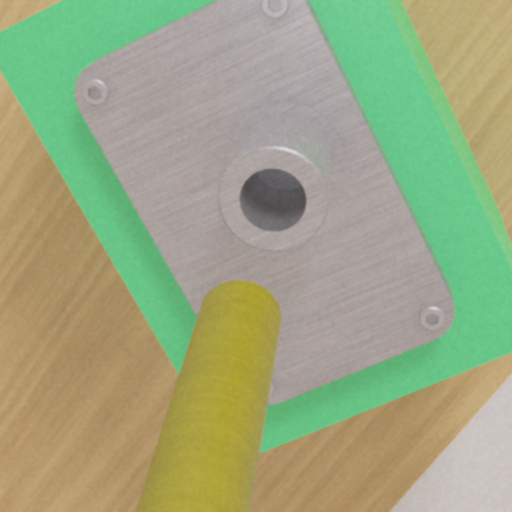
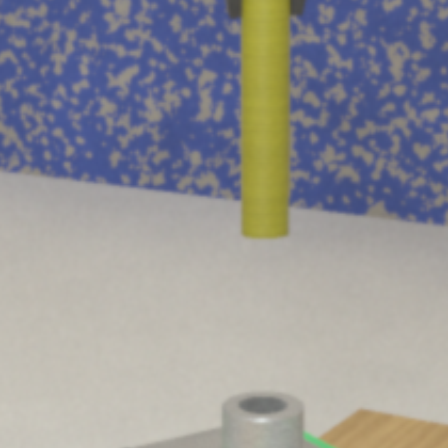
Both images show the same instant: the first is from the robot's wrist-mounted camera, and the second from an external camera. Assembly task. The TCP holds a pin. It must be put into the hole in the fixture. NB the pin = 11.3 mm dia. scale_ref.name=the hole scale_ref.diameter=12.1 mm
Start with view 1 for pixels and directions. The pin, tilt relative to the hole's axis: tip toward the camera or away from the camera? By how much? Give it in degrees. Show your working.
If it were straight, the pin would be seen about 28° from end-on
It's seen about 32° from end-on
Its back end leans 32 - 28 = 4° away from the camera, so its tip points toward the camera
Final answer: 4° toward

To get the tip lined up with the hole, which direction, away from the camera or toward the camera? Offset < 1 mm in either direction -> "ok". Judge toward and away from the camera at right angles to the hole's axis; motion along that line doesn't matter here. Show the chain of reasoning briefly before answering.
View 1: tip at (240, 315), hole at (272, 200)
View 2: tip at (265, 234), hole at (263, 405)
Let g be the gap along the axis, d the offset away from view 1's camera, and s the offset to the right in view 1
s ≈ 0.2 mm
In view 1 it looks 16.5 mm out along the axis: 0.35 g + 0.94 d = 16.5
In view 2 it looks 40.4 mm out along the axis: 0.94 g + 0.35 d + 0.05 s = 40.4
Solving: g = 42.3 mm, d = 1.8 mm
Final answer: toward

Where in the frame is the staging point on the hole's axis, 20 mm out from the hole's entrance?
(260, 242)

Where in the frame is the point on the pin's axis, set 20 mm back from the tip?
(219, 404)

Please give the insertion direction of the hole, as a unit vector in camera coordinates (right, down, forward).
[0.05, -0.29, 0.95]

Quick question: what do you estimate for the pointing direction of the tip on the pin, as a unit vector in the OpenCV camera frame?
[0.05, -0.37, 0.93]

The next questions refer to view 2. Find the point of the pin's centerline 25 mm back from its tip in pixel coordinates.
(265, 128)

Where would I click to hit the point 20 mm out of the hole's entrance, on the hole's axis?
(264, 327)

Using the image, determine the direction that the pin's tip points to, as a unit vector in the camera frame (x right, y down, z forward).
[0.04, 0.93, 0.36]

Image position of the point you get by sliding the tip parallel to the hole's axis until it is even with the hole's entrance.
(263, 402)

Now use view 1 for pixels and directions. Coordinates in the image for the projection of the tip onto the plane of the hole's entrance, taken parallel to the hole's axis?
(271, 208)
